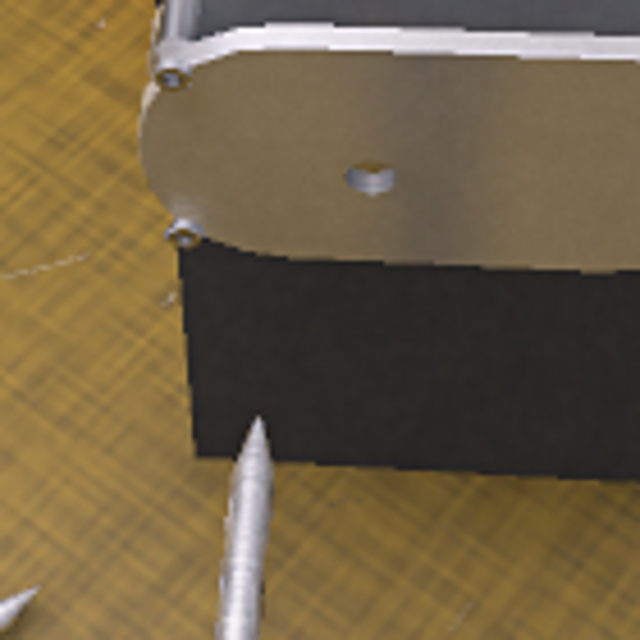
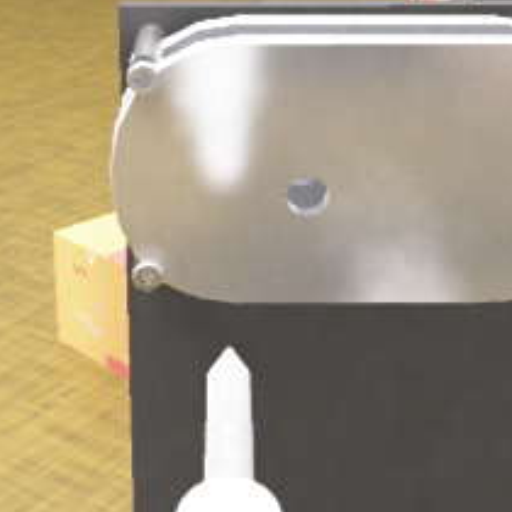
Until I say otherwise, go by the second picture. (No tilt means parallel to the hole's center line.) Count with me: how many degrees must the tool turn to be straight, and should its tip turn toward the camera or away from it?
2 degrees, toward the camera.

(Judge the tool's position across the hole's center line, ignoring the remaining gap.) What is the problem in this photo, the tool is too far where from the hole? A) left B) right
A

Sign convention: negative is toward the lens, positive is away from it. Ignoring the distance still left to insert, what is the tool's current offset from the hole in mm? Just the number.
7.9

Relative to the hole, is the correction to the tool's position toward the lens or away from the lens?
Toward the lens

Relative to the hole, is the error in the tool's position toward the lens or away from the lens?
Away from the lens
